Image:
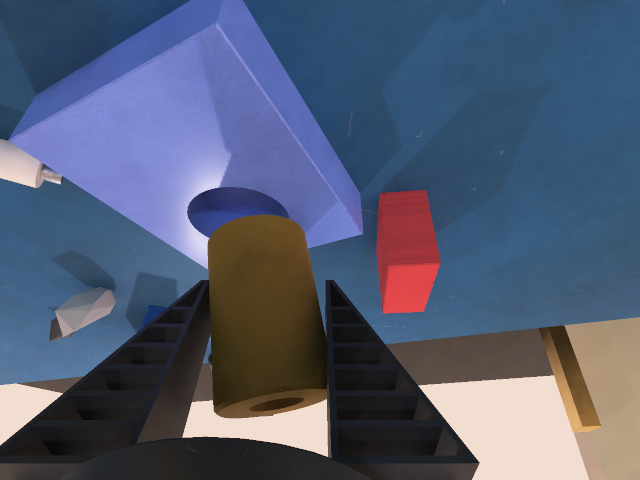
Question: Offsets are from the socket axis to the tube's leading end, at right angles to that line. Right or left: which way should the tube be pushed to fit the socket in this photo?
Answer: It should be pushed to the left.

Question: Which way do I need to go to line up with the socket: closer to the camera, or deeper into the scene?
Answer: Closer to the camera.

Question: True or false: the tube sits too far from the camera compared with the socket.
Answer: True

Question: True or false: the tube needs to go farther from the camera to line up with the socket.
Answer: False

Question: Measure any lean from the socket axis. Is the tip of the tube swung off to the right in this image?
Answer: No.
